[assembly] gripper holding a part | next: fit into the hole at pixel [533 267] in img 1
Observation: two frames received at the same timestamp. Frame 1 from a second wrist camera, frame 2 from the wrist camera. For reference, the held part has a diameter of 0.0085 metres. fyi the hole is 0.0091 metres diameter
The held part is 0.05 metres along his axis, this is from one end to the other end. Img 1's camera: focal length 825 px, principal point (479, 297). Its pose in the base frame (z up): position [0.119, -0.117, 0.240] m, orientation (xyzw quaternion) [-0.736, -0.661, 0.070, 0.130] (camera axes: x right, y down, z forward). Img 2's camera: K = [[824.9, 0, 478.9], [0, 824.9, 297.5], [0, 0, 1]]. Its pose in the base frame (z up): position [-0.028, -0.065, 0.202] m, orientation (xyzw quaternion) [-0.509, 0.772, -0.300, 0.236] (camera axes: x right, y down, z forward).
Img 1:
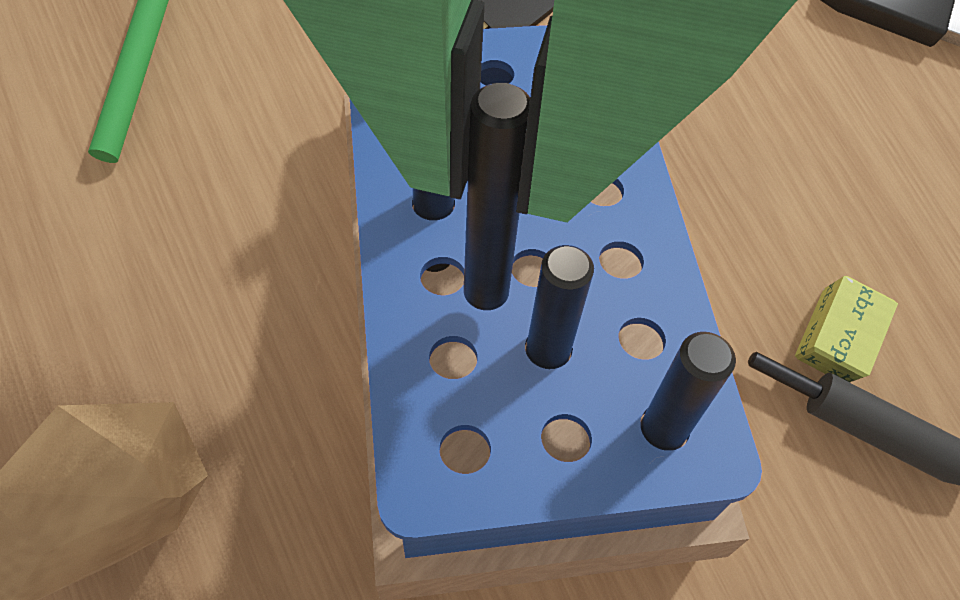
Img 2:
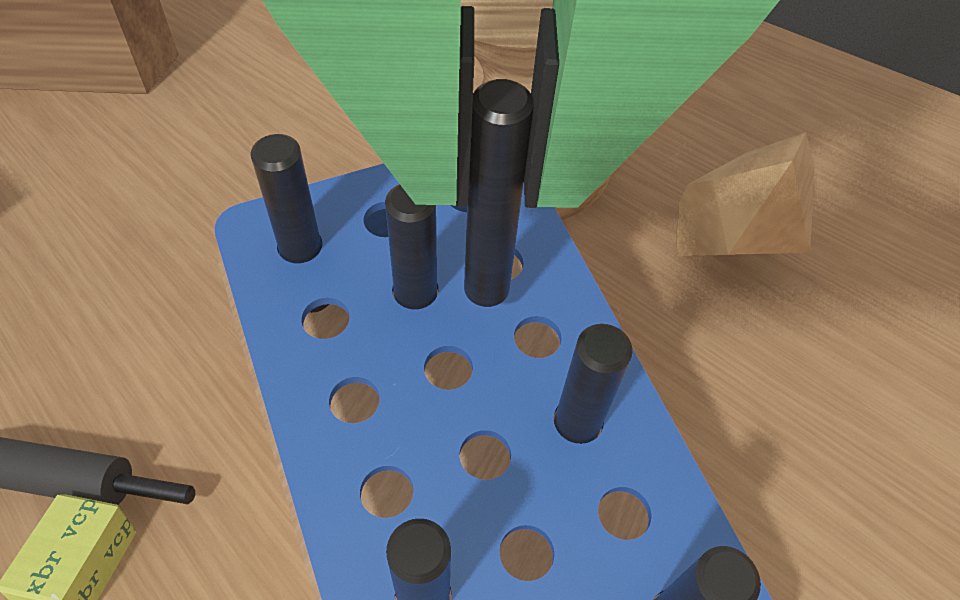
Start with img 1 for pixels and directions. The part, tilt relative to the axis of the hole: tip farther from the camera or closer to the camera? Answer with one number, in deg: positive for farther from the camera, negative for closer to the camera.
0

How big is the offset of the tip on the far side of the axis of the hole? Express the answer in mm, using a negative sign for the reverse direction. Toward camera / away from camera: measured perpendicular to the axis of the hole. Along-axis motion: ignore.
-12

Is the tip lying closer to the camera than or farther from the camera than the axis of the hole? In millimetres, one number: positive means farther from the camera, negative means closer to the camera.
-12

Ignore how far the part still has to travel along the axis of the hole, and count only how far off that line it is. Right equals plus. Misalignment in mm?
-8 mm

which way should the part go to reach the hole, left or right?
right

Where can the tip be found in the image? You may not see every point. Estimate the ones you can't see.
(486, 293)

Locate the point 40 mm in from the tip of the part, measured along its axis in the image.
(498, 149)

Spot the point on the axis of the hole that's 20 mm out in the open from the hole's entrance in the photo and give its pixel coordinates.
(543, 206)

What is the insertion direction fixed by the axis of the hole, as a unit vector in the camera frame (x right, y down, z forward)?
[-0.04, 0.52, 0.86]

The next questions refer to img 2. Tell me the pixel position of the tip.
(486, 290)

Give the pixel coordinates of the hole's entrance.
(448, 367)

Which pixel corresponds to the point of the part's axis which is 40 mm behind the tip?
(498, 145)

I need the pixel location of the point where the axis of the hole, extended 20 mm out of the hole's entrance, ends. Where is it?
(449, 313)

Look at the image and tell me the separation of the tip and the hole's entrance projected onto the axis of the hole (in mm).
7 mm

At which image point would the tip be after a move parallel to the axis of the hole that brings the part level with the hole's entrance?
(484, 309)

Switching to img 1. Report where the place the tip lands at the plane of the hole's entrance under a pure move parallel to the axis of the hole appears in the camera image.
(484, 312)

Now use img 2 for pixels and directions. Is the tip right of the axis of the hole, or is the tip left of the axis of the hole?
Right

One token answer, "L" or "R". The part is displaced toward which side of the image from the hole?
R
